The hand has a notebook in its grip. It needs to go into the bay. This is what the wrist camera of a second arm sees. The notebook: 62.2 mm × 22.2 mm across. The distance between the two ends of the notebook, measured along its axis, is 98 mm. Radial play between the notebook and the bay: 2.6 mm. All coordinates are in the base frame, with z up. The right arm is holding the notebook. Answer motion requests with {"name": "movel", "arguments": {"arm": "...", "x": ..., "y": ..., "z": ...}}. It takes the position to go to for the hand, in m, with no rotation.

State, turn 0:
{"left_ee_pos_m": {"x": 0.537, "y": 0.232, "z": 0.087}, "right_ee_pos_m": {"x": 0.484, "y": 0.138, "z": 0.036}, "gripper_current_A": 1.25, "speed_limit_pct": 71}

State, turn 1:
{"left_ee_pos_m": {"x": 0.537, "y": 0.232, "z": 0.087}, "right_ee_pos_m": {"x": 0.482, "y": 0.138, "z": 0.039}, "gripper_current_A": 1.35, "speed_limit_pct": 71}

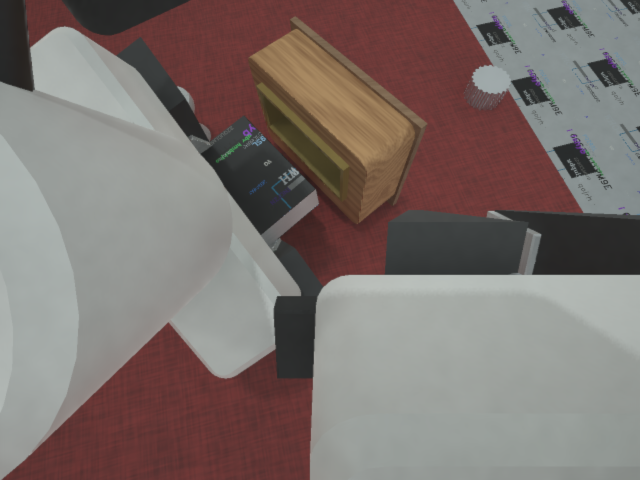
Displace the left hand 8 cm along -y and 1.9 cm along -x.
{"name": "movel", "arguments": {"arm": "left", "x": 0.518, "y": 0.152, "z": 0.087}}

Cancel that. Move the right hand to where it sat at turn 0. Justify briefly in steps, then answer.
Now at {"x": 0.482, "y": 0.138, "z": 0.039}
Move by {"x": 0.002, "y": 0.000, "z": -0.003}
x: 0.482 + 0.002 = 0.484
y: 0.138 + 0.000 = 0.138
z: 0.039 - 0.003 = 0.036
=> {"name": "movel", "arguments": {"arm": "right", "x": 0.484, "y": 0.138, "z": 0.036}}
